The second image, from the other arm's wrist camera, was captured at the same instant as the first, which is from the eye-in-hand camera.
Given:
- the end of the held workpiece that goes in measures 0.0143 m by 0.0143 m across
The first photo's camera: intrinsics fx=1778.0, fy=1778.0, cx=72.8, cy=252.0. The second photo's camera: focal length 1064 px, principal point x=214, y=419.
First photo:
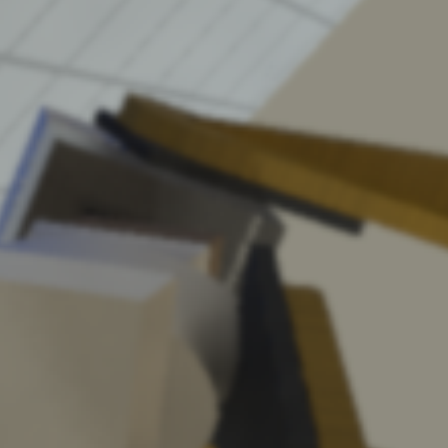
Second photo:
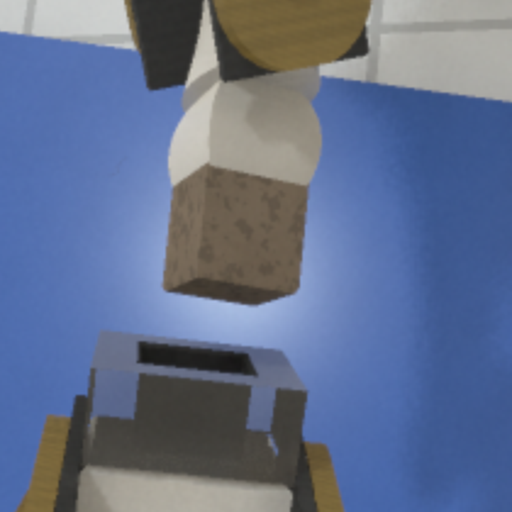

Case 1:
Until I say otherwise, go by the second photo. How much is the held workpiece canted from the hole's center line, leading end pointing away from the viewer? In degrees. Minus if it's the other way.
-18

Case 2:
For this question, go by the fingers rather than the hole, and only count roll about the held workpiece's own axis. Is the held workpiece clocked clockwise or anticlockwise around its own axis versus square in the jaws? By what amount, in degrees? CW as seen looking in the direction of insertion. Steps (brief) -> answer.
Across its leading end, its midline runs from x=180, y=284 to x=273, y=300
Square in the fingers, that would run from x=181, y=284 to x=273, y=300
So it's rolled about 1° clockwise
Answer: Clockwise, 1 degree

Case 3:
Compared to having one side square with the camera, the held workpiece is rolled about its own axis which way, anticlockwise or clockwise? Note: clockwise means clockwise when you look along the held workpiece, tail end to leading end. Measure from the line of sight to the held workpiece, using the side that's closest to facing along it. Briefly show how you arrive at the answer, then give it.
Across its leading end, its midline runs from x=180, y=284 to x=273, y=300
Square to the camera, that would run from x=178, y=287 to x=278, y=297
So it's rolled about 21° anticlockwise
Answer: Anticlockwise

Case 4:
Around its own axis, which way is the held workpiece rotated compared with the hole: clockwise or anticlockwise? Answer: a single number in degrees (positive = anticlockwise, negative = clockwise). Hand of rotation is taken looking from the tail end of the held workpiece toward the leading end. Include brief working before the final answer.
Across its leading end, its midline runs from x=180, y=284 to x=273, y=300
Matched to the hole, that would run from x=178, y=286 to x=277, y=298
So it's rolled about 15° anticlockwise
Answer: 15

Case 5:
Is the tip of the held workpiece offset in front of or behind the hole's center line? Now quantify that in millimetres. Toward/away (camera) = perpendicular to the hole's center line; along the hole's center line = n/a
0.0 mm

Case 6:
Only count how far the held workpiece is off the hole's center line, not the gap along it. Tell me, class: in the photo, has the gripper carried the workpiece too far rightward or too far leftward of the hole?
It has carried it too far rightward.

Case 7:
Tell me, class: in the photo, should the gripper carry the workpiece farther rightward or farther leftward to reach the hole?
It should carry it farther leftward.

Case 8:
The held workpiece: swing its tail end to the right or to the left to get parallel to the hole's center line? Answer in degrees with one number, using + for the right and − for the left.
1

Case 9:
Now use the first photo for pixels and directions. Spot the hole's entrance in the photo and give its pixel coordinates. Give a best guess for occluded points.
x=124, y=297

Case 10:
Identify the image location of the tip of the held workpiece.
x=148, y=291

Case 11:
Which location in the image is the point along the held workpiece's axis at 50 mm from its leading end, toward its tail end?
x=35, y=372

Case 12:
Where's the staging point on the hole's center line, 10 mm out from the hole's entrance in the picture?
x=134, y=320

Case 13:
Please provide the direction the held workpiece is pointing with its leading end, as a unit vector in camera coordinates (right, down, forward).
[0.21, -0.10, 0.97]

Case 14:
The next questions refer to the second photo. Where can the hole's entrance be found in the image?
x=195, y=357

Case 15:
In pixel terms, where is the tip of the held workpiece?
x=228, y=292

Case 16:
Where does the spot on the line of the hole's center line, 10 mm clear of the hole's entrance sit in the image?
x=204, y=285

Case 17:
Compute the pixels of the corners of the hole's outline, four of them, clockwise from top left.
x=142, y=342, x=243, y=353, x=253, y=375, x=141, y=362

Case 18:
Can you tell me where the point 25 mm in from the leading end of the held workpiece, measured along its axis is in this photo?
x=246, y=112

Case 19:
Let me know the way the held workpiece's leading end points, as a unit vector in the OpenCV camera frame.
[-0.10, 0.99, -0.06]

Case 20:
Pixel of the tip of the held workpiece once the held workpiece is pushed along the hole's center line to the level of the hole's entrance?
x=219, y=361

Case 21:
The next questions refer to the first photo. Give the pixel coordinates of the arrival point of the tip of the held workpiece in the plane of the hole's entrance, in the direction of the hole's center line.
x=138, y=271
